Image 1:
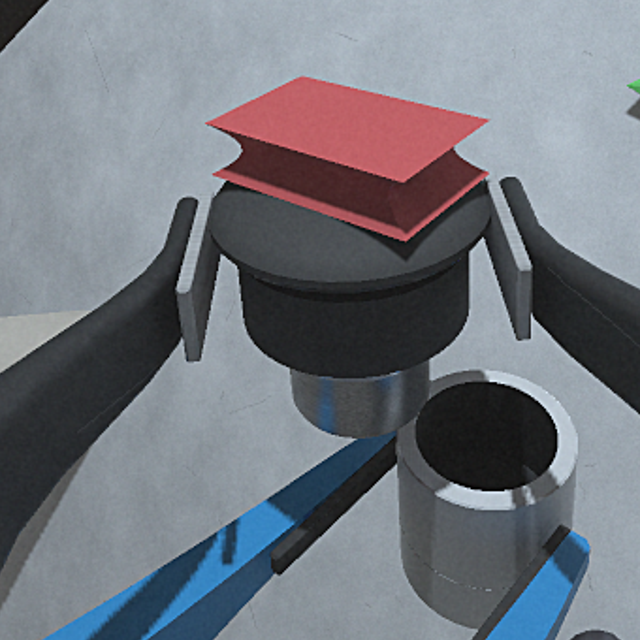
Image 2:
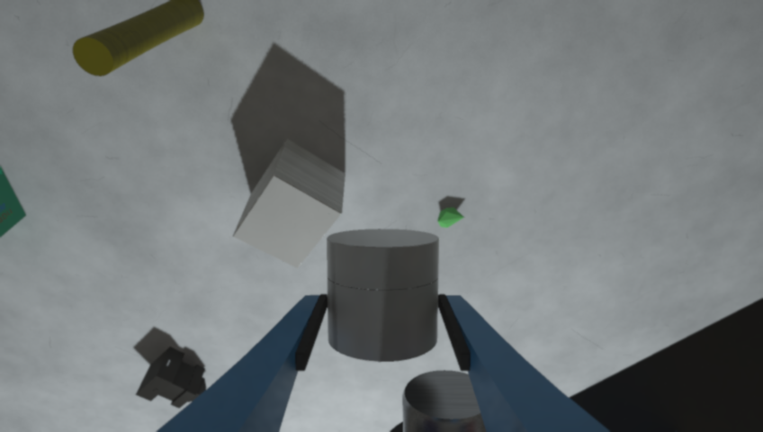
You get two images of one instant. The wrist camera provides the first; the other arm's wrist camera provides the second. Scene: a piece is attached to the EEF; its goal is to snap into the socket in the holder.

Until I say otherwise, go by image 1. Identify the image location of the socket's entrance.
[485, 432]

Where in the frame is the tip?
[361, 389]

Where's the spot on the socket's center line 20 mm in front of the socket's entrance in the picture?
[486, 357]

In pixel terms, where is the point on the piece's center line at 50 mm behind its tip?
[348, 172]

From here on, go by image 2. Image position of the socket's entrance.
[382, 337]

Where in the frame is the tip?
[447, 392]

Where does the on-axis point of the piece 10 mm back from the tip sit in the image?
[448, 421]

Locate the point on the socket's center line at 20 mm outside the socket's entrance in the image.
[382, 392]

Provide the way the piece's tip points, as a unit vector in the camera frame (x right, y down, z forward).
[-0.03, -0.99, -0.15]

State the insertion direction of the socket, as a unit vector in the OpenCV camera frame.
[0.00, -0.99, -0.11]

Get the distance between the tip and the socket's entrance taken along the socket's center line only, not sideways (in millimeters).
11 mm

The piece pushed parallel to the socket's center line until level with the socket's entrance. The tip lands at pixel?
[448, 357]

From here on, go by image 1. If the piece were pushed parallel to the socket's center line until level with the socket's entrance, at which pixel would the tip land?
[363, 430]

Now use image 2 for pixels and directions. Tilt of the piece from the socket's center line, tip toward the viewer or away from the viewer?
Toward

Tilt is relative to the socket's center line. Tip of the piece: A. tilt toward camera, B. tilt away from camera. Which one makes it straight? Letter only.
B

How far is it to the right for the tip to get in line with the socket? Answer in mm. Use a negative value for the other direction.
-21

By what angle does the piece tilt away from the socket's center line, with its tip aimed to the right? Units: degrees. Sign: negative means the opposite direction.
-2

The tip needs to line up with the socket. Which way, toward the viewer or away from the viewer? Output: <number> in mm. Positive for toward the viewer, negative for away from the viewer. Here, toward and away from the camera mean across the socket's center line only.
-14

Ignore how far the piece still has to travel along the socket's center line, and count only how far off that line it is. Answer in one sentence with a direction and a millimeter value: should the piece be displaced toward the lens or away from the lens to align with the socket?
It should be displaced 14 mm away from the lens.

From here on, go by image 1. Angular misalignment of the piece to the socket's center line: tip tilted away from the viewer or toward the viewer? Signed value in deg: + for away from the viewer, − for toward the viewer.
-3

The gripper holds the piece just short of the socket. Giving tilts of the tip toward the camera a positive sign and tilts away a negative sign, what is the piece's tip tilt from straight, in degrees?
+3°
